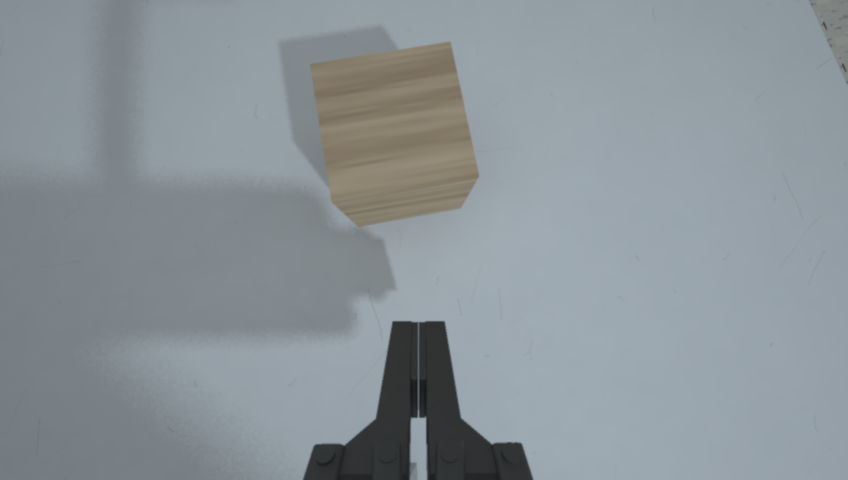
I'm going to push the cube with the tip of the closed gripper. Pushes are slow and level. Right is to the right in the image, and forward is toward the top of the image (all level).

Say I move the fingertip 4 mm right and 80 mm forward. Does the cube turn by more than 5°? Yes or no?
Yes

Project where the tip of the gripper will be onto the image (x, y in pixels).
[428, 142]

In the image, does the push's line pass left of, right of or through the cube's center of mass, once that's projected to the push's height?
Right of it
